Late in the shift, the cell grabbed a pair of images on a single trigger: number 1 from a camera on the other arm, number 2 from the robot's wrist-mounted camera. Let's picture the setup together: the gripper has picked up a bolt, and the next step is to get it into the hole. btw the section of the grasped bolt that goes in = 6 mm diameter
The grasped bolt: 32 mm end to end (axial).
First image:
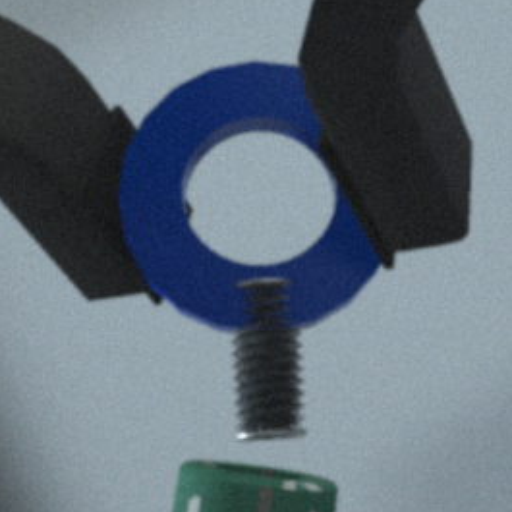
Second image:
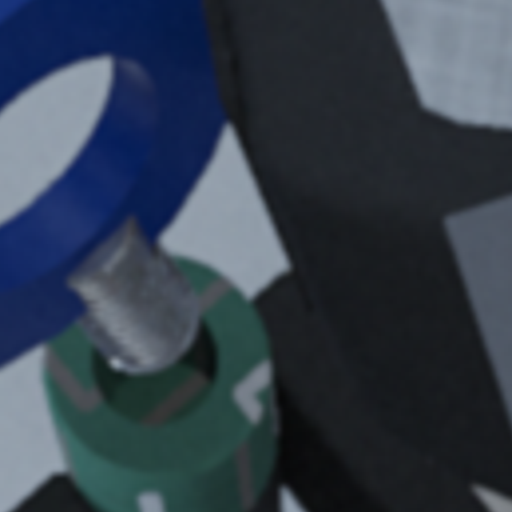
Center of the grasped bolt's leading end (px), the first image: (271, 438)
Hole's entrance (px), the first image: (259, 471)
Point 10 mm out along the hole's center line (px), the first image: (276, 341)
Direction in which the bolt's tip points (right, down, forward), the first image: [0.06, 0.94, -0.34]
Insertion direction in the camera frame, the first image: [-0.13, 0.96, -0.25]
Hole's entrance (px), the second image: (154, 359)
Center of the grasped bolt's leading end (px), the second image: (147, 318)
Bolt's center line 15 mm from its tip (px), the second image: (59, 200)
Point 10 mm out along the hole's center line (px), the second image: (138, 276)
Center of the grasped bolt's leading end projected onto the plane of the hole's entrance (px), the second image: (151, 338)
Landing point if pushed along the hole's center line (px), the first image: (267, 471)
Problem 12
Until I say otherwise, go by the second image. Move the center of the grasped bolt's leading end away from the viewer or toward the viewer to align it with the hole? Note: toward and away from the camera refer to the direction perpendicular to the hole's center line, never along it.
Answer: Toward
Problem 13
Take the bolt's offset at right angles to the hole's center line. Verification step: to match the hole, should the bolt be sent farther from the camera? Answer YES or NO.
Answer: NO
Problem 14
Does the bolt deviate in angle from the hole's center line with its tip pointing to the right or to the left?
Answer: Right
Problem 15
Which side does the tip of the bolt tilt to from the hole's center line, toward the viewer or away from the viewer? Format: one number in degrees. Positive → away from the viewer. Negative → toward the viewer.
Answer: +0.4
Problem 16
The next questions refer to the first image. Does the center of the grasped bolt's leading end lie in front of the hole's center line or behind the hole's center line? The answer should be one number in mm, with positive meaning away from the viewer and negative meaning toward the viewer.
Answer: +1
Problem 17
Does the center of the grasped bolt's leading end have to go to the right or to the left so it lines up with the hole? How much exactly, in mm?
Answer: Left, 1 mm
